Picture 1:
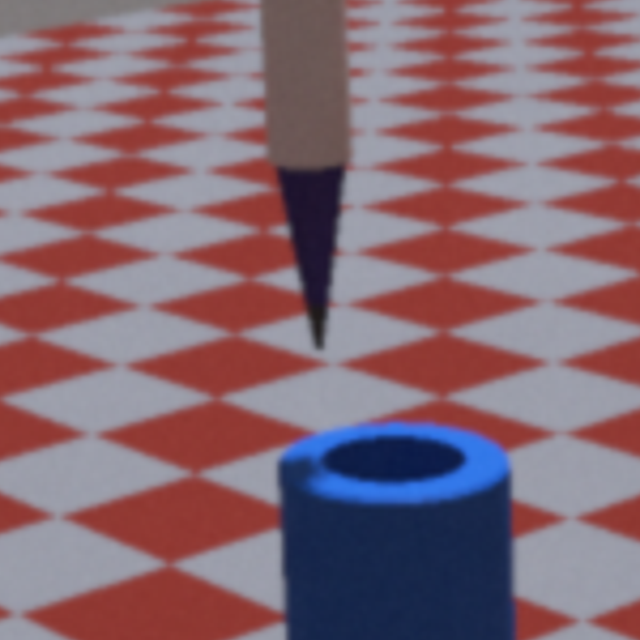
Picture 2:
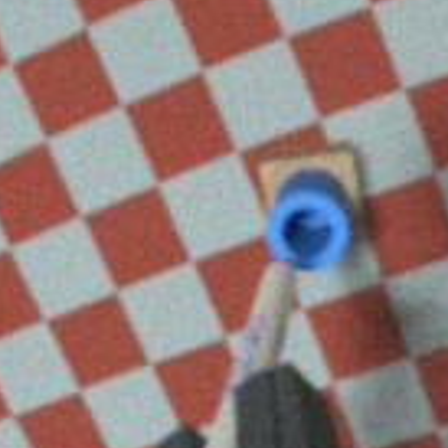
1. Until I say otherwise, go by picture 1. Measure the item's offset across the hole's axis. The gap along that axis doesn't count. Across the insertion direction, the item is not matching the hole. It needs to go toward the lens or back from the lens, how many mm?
Toward the lens, 2.7 mm.
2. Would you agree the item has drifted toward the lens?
No
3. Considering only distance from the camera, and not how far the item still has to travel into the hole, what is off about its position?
It is too far from the camera
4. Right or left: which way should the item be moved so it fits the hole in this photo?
right
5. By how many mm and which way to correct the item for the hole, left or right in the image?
5.9 mm right
